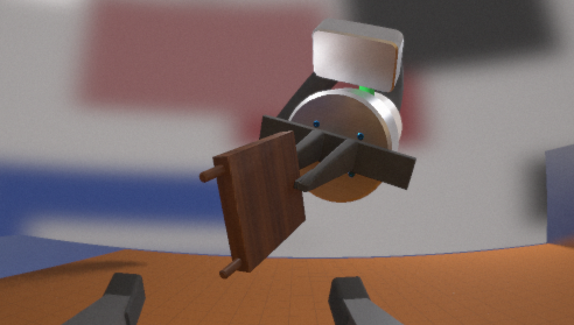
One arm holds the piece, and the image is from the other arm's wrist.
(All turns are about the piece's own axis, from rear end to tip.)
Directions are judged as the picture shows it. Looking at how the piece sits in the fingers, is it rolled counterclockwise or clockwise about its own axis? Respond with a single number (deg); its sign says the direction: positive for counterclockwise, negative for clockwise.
+20.2
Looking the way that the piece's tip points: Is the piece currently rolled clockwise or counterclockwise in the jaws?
clockwise
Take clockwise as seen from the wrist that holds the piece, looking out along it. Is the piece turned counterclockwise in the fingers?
no
